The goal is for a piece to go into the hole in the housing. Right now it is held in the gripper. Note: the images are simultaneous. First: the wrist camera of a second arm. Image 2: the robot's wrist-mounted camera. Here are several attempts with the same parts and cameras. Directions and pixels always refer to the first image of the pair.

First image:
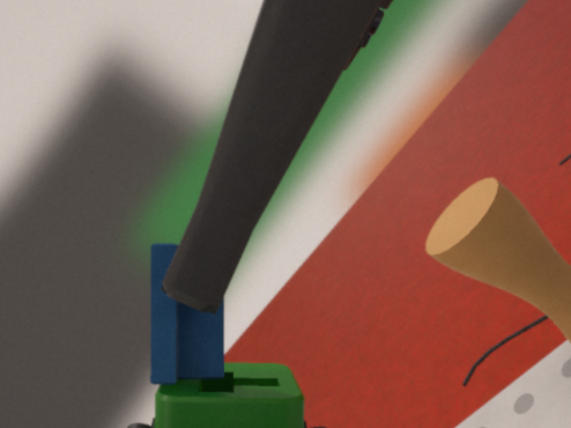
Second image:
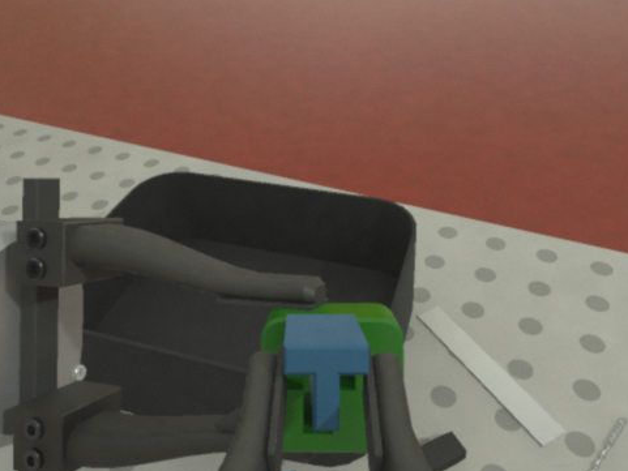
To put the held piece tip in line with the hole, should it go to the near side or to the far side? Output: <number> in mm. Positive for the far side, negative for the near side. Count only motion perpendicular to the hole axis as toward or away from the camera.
-0.8
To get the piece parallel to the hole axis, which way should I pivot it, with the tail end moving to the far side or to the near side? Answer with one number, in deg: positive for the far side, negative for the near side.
-2
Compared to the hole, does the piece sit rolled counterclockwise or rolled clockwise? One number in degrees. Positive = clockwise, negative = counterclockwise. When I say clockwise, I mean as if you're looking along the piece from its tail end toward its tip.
0
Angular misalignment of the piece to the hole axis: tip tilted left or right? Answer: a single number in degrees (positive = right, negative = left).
1
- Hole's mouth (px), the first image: (239, 381)

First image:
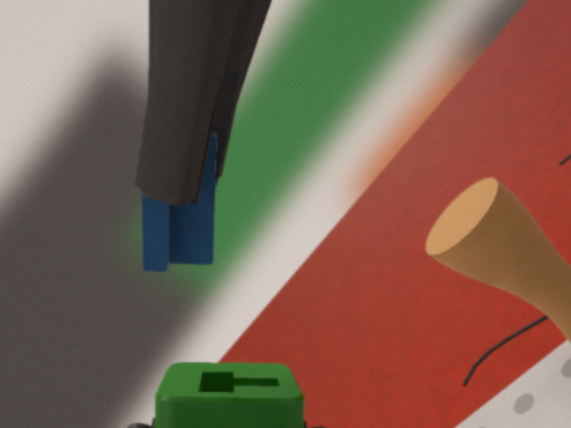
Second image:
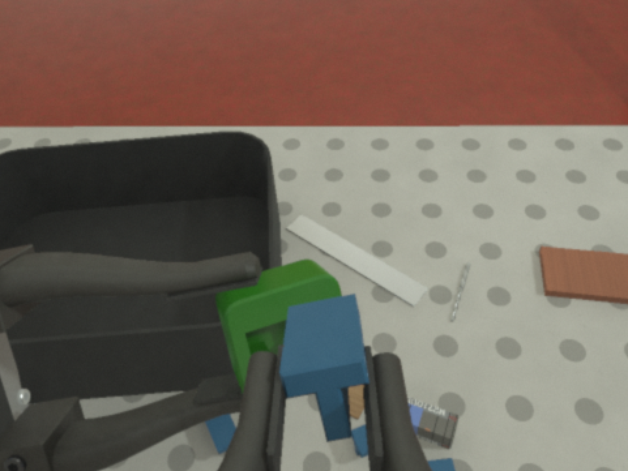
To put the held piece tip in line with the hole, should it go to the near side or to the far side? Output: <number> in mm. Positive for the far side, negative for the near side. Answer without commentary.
-7.7
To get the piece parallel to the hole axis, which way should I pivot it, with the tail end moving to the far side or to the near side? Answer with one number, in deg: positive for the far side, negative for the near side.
18
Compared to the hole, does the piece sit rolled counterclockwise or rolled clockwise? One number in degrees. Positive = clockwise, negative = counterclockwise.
-1
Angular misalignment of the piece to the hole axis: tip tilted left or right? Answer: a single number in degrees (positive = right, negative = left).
-1
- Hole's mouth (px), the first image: (239, 381)

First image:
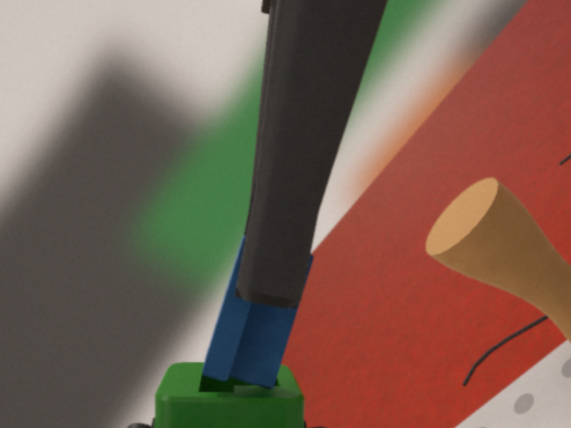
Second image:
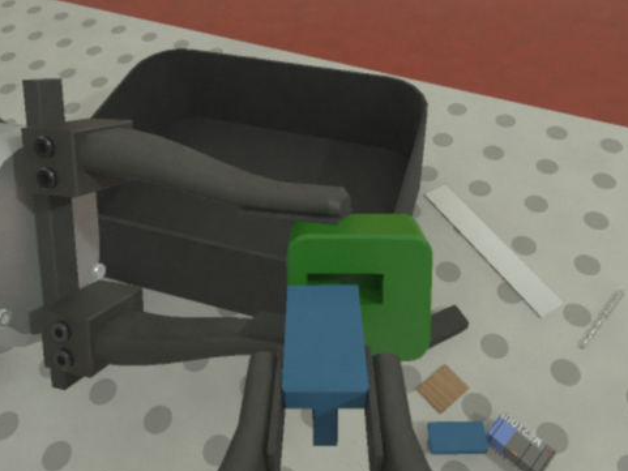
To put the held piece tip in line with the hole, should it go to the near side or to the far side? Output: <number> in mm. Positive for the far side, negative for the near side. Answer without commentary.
4.7
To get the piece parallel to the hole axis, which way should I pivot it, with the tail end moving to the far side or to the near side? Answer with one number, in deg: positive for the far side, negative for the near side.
-1
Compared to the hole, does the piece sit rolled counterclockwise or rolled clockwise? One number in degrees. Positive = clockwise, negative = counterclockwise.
0
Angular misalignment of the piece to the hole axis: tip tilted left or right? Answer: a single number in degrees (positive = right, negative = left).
-16
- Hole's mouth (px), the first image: (239, 381)

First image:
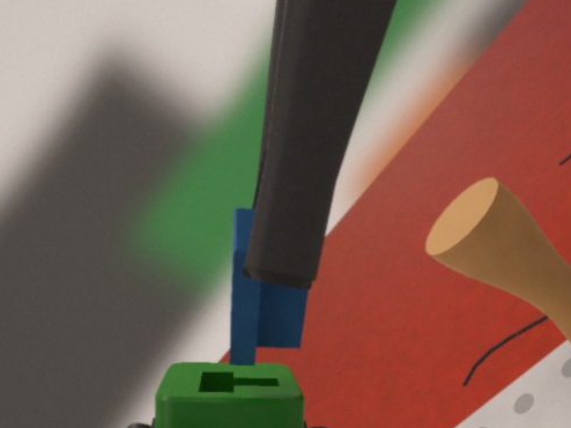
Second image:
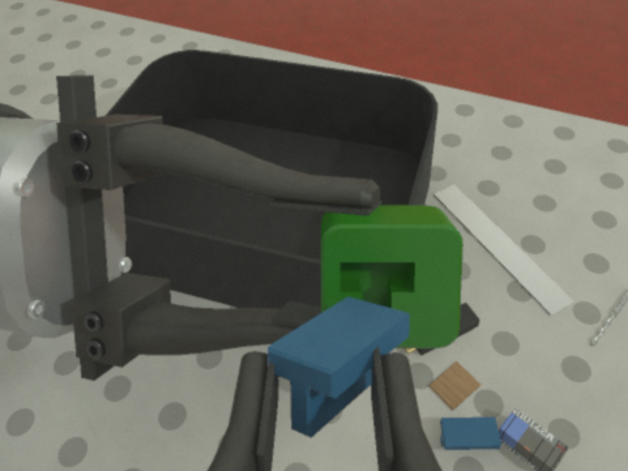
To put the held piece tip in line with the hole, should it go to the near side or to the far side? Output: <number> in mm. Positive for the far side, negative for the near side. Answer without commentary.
0.1
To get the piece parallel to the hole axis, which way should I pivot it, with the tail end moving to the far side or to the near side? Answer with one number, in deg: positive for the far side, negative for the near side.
34
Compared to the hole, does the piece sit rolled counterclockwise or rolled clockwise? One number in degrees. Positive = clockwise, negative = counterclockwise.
0
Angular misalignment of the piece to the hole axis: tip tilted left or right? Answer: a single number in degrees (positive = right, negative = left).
-2
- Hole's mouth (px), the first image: (239, 381)

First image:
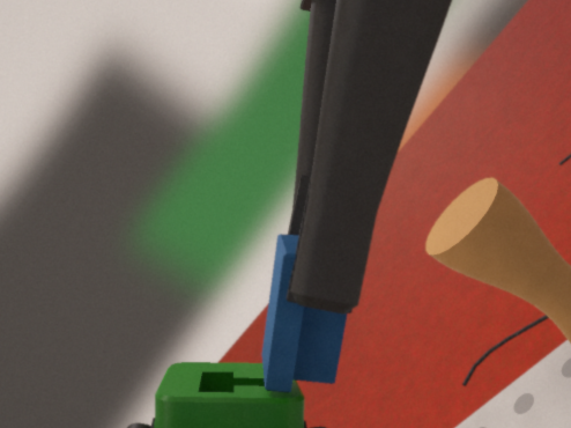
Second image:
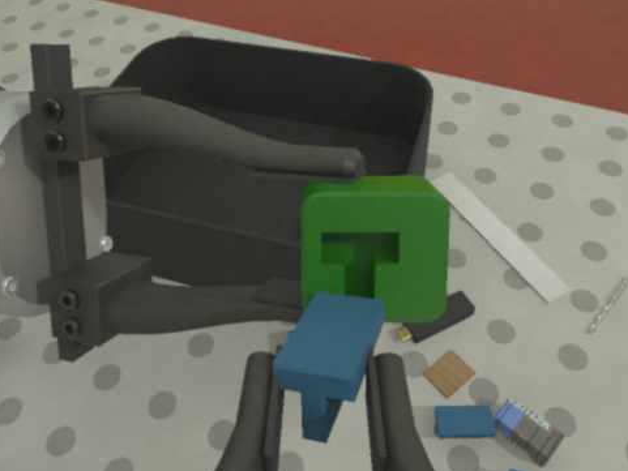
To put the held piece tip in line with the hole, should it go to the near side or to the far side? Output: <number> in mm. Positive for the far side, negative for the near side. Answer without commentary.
0.9
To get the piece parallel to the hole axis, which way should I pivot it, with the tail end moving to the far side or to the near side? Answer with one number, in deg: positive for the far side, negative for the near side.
16
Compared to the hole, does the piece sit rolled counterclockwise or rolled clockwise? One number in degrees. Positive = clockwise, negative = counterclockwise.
0
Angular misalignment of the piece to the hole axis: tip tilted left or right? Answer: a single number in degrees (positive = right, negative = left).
-6
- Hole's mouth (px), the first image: (239, 381)

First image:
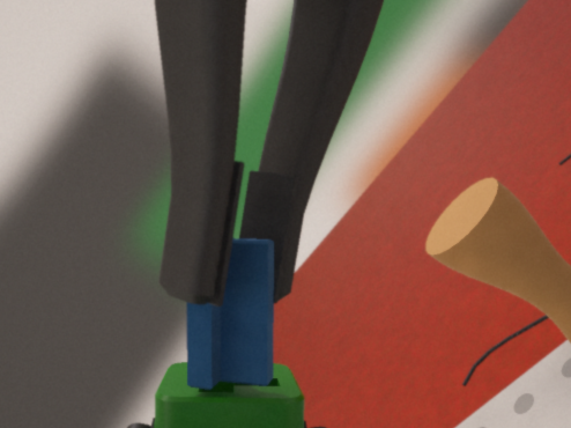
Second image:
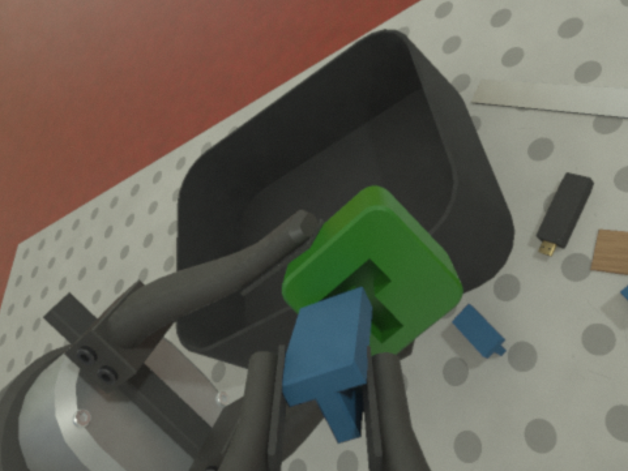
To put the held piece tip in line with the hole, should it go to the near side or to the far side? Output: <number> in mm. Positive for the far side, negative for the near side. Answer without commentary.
5.6
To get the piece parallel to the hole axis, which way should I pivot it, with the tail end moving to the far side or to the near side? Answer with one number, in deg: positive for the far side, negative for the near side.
5
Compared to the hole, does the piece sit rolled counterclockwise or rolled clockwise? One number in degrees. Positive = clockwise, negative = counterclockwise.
19
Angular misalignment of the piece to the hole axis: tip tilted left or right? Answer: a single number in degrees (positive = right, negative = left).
1
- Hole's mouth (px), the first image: (239, 381)
